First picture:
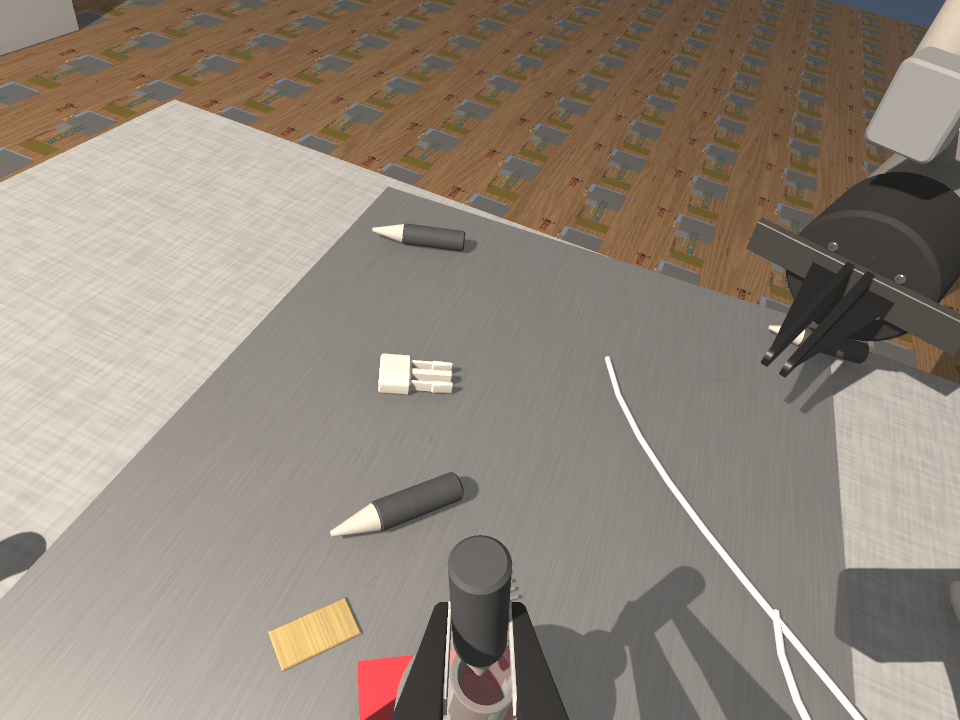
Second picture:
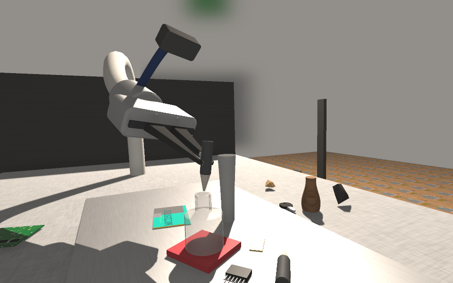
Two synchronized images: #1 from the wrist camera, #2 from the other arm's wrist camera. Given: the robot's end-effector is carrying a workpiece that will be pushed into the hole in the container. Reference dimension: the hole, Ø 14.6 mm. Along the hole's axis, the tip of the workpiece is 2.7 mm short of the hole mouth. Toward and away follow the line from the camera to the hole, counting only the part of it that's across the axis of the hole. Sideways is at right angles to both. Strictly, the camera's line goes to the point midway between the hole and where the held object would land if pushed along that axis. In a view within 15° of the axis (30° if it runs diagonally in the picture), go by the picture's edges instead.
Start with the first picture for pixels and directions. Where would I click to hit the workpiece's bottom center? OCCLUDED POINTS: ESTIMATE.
(479, 671)

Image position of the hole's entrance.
(484, 675)

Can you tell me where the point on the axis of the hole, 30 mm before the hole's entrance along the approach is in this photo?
(504, 626)

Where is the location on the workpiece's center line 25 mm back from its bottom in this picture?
(479, 630)

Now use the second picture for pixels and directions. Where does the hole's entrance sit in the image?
(202, 193)

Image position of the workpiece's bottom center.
(204, 190)

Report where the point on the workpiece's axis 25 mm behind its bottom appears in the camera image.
(205, 169)

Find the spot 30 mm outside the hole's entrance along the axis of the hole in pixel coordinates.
(202, 167)

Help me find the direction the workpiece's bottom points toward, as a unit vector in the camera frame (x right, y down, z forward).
[-0.07, 1.00, -0.03]

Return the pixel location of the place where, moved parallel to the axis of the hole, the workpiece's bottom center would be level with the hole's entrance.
(204, 193)

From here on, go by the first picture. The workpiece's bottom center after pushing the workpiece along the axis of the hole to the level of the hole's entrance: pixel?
(478, 675)

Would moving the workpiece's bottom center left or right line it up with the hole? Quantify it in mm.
1.6 mm right

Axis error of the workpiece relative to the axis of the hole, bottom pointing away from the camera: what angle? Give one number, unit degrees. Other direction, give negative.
3

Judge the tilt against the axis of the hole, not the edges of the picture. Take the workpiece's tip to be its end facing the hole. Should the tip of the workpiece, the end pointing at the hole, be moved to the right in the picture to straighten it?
No

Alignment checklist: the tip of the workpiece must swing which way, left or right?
left

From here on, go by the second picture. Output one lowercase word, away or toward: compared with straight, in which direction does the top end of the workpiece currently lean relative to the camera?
away
